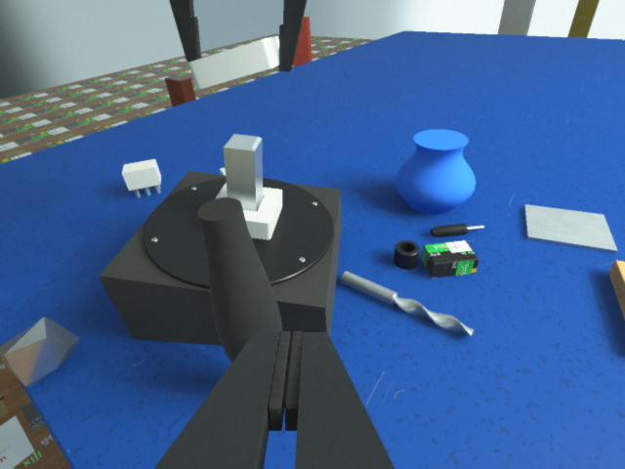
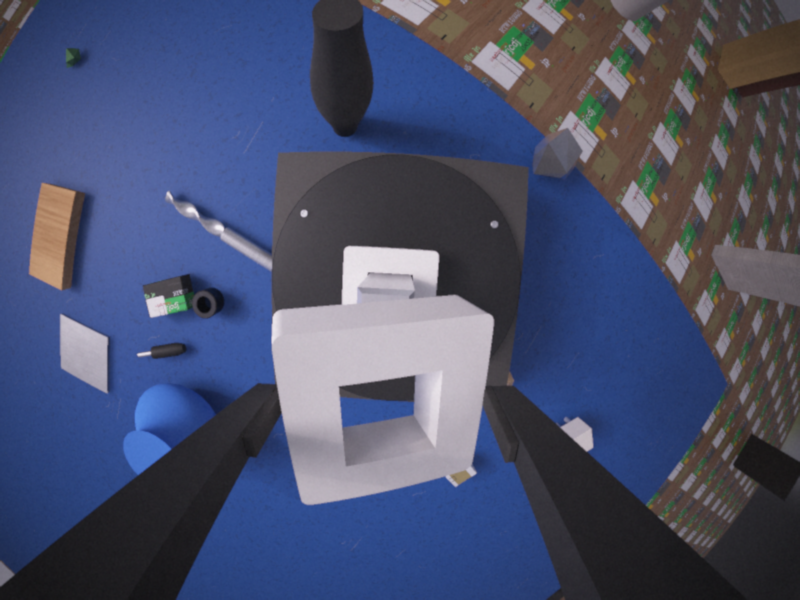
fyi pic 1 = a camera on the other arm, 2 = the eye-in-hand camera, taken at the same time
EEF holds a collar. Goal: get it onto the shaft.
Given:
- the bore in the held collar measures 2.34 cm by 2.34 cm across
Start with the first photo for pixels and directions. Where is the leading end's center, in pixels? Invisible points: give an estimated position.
[244, 74]
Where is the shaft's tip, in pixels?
[242, 140]
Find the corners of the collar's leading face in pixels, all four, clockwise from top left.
[197, 90], [221, 79], [285, 60], [273, 68]
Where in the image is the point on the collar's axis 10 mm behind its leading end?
[238, 58]
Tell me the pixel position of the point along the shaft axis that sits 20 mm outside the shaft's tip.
[241, 111]
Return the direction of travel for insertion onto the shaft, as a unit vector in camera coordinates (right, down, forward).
[-0.06, 0.79, 0.61]
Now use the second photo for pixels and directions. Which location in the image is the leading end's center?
[374, 387]
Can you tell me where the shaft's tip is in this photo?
[384, 317]
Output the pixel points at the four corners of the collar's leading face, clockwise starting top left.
[271, 310], [462, 294], [448, 437], [296, 466]
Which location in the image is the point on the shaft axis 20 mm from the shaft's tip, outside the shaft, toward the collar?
[381, 332]
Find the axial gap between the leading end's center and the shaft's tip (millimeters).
40.4
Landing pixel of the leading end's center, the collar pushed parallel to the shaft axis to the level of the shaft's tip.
[382, 343]
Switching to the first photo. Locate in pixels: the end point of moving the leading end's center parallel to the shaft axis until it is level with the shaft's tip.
[247, 134]
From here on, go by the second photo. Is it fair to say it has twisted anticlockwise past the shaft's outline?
Yes
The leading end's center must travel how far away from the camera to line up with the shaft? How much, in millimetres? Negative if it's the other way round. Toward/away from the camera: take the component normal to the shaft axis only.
-9.8
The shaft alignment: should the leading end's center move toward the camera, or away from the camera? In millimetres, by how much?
9.8 mm toward
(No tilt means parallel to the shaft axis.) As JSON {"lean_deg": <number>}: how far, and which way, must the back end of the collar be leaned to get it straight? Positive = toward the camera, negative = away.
{"lean_deg": 4}
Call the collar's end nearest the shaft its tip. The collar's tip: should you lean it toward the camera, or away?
away
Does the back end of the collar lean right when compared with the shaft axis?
Yes
